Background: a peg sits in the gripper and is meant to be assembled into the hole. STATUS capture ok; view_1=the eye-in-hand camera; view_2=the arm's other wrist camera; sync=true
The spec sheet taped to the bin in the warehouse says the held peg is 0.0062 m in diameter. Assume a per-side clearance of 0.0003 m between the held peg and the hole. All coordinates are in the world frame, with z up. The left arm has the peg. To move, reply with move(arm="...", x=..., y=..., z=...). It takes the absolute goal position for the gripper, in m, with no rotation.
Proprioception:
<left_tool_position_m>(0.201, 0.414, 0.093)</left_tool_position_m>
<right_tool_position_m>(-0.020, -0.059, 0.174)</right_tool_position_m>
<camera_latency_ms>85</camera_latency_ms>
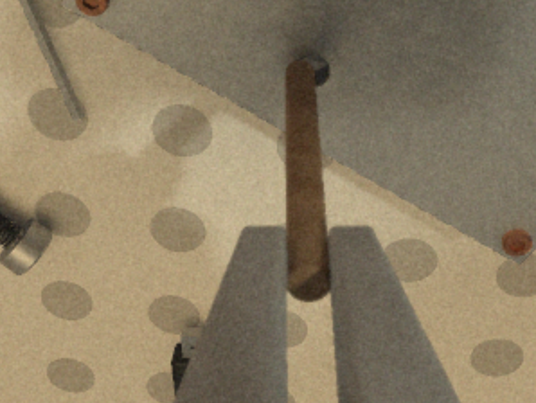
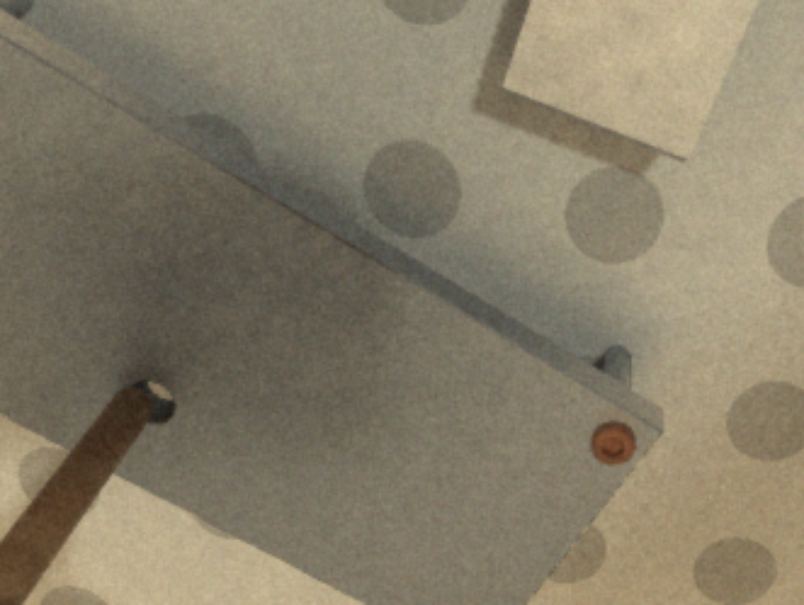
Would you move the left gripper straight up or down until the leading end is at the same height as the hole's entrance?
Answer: move(arm="left", x=0.201, y=0.414, z=0.093)
